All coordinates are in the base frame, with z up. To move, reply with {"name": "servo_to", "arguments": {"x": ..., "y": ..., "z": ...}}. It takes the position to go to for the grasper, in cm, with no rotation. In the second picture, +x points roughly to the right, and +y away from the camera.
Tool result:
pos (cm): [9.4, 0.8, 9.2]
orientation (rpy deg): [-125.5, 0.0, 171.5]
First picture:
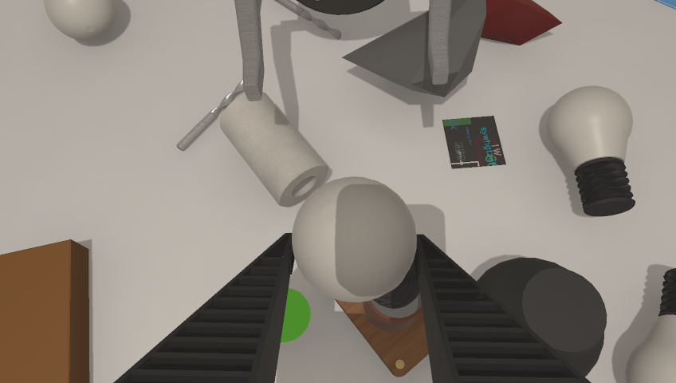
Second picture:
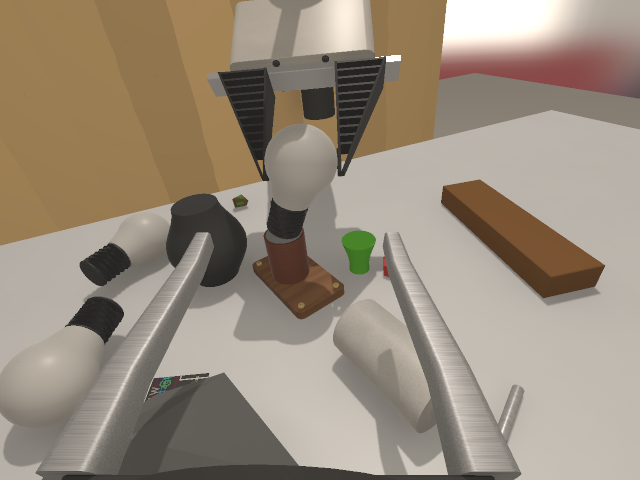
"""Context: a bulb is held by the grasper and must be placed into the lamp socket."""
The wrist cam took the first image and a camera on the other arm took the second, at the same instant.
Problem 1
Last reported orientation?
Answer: [-125.5, 0.0, 171.5]
